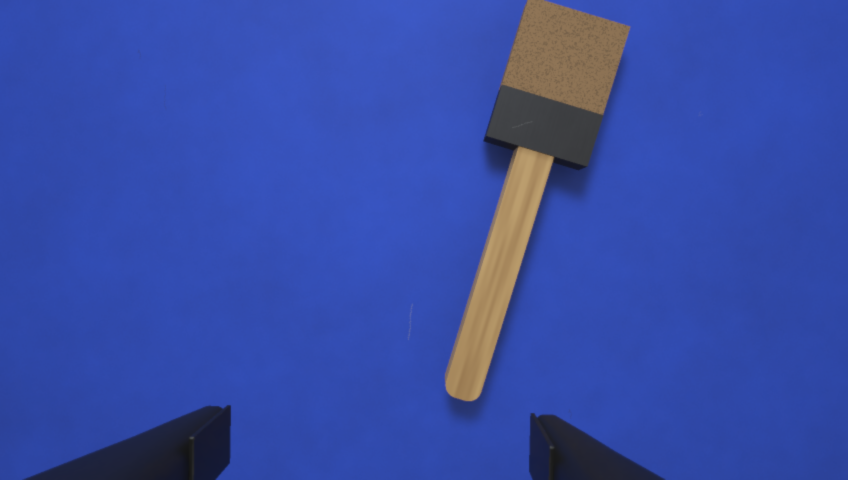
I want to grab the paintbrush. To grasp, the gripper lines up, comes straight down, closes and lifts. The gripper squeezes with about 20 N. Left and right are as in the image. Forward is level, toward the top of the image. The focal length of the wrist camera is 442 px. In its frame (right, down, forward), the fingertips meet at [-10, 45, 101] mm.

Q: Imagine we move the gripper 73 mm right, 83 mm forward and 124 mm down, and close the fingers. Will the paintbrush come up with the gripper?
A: Yes.

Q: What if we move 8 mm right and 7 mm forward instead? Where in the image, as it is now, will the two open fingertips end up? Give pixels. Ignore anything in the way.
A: [267, 403] and [566, 411]

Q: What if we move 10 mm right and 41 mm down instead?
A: [317, 376] and [529, 381]

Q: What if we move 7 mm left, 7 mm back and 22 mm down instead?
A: [241, 424] and [486, 431]

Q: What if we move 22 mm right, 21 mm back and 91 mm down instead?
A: [374, 386] and [531, 390]

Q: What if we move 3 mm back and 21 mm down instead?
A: [265, 411] and [511, 417]

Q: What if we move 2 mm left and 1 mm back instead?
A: [221, 436] and [519, 444]
